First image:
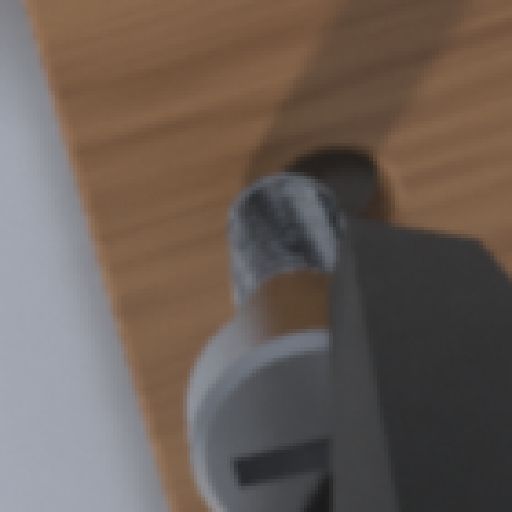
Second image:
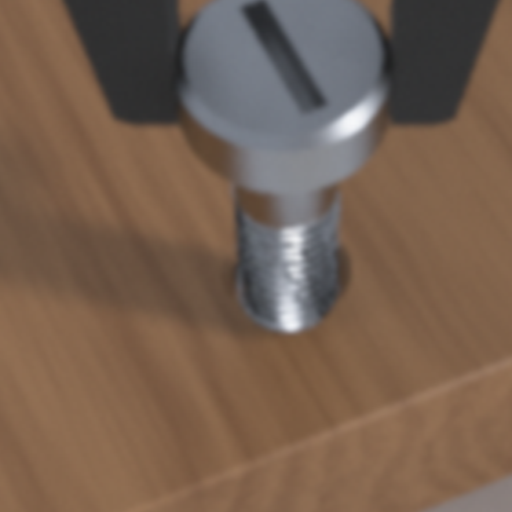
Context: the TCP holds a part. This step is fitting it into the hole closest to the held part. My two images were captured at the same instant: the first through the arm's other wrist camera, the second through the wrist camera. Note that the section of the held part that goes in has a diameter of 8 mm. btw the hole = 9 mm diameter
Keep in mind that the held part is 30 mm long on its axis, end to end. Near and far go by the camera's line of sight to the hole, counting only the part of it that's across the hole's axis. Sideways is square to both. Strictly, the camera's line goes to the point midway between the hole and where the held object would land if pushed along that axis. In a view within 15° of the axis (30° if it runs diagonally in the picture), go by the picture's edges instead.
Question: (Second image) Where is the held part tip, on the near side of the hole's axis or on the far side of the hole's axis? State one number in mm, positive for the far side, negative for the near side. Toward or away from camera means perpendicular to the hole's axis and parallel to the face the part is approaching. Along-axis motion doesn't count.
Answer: -4.1
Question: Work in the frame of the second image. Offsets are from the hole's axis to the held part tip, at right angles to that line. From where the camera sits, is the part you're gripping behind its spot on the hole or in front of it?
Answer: In front
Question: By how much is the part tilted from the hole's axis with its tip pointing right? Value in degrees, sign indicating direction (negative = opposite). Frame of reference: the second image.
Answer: -2
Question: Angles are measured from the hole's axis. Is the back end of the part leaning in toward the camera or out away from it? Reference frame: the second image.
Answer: toward
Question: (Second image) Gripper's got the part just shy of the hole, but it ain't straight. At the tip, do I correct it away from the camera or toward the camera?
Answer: Toward
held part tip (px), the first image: (284,224)
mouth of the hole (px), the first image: (334,212)
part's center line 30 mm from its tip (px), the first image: (323,451)
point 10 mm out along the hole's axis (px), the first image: (373,273)
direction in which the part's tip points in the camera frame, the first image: [0.05, -0.43, 0.90]
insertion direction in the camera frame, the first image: [-0.11, -0.40, 0.91]
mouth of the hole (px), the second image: (286,271)
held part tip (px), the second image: (288,291)
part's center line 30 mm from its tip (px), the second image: (283,58)
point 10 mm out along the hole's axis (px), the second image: (278,185)
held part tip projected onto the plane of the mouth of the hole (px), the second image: (290,310)
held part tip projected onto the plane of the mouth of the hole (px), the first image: (276,210)
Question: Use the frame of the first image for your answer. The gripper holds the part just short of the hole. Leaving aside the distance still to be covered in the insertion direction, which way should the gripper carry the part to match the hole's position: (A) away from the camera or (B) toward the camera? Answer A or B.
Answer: A
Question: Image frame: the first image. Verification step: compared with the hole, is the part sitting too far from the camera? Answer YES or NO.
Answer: NO
